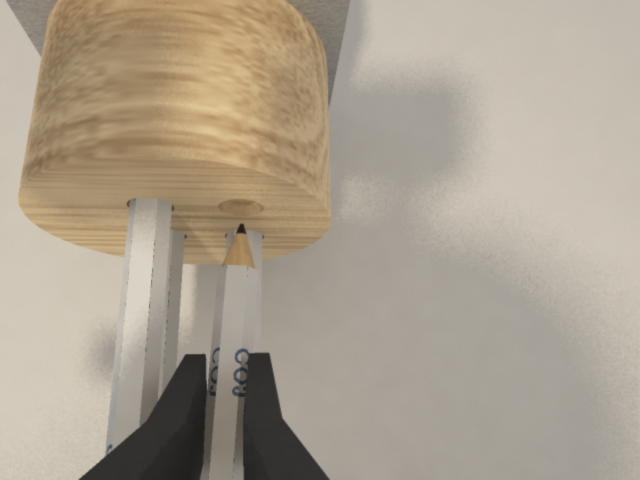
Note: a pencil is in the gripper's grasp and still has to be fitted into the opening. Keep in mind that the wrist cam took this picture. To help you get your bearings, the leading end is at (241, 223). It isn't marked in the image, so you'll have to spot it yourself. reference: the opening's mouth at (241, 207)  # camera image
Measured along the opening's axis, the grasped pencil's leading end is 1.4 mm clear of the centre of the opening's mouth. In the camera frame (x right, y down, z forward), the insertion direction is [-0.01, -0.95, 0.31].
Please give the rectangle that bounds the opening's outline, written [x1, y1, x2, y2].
[218, 199, 263, 216]
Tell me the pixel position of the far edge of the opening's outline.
(240, 216)
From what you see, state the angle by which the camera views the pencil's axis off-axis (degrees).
71°
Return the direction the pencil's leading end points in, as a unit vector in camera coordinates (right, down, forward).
[0.03, -0.95, 0.30]
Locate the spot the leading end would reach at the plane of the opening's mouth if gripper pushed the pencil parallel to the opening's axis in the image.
(242, 218)
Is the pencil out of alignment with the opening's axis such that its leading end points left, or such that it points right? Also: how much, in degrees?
Right, 3°
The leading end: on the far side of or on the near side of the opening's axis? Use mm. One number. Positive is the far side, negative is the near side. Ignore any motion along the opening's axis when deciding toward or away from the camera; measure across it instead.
7
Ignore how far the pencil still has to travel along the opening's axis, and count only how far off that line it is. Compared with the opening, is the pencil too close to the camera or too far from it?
Too far
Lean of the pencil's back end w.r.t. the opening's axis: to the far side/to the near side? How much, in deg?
Far side, 1°
